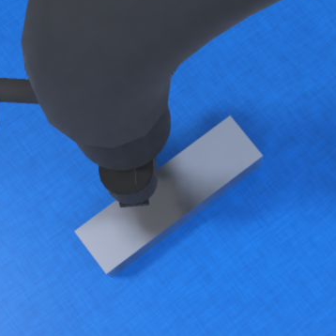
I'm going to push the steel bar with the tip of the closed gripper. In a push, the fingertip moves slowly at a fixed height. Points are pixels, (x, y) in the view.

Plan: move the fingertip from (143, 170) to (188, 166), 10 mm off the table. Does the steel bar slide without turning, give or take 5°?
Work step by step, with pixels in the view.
In the view, it goes mostly right.
The center of mass is at (170, 197).
The push's line passes above the center of mass.
Pushing right, above the center of mass, turns it clockwise.
Answer: No
